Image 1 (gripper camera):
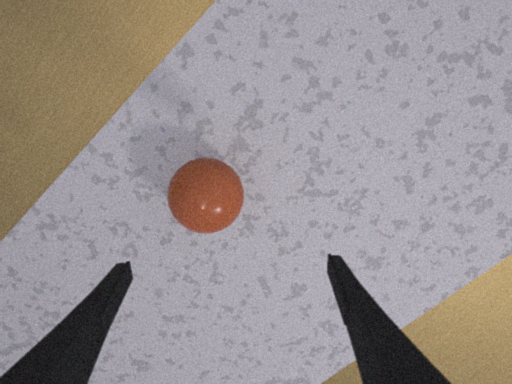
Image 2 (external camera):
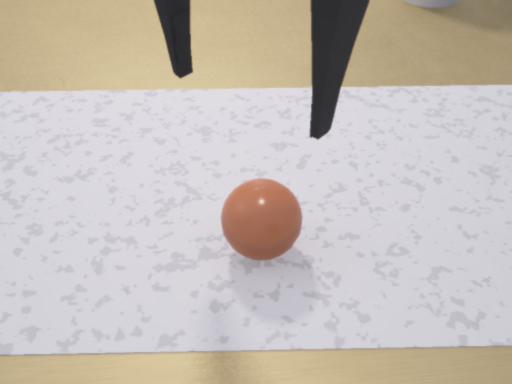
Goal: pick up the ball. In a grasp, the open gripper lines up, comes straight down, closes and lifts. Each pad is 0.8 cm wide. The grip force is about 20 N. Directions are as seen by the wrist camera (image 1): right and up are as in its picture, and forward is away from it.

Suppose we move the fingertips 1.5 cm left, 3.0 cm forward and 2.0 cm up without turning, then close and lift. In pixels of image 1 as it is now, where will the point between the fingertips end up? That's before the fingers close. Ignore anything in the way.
[200, 207]

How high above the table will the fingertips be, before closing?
3.5 cm

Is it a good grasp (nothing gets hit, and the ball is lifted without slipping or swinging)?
No
